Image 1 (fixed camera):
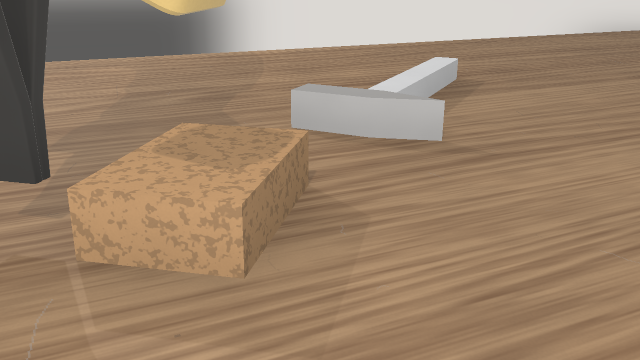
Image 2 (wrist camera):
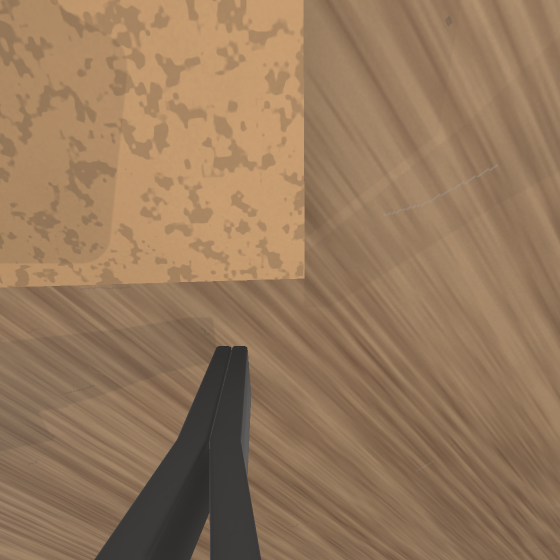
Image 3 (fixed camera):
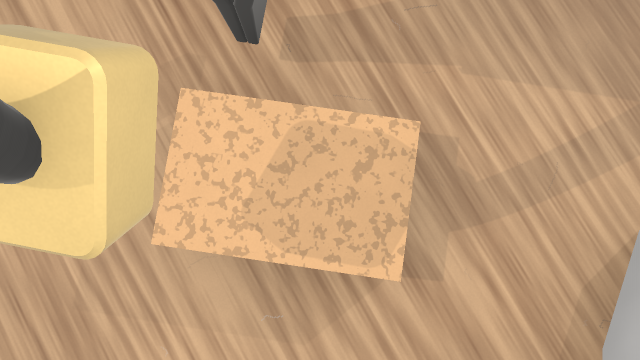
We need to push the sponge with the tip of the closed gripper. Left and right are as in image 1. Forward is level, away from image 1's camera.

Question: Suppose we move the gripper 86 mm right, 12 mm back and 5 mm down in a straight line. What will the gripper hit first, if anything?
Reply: The sponge
